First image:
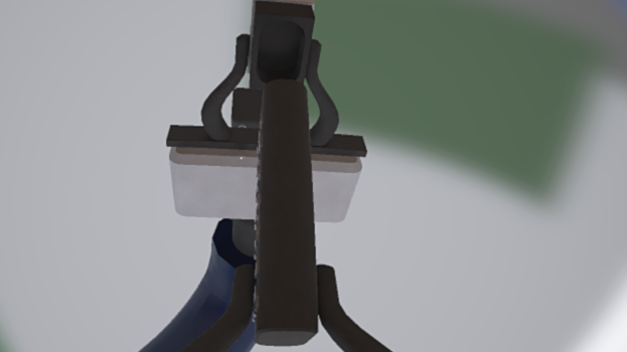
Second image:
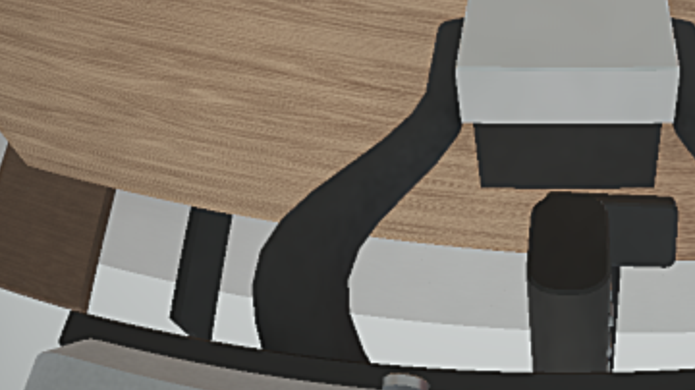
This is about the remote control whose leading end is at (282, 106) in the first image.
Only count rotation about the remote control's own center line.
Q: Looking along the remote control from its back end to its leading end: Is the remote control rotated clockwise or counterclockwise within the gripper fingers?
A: Clockwise
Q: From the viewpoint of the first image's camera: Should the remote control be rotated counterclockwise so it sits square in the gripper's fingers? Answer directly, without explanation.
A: Yes
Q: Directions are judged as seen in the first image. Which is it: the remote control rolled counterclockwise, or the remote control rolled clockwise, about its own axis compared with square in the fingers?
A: Clockwise
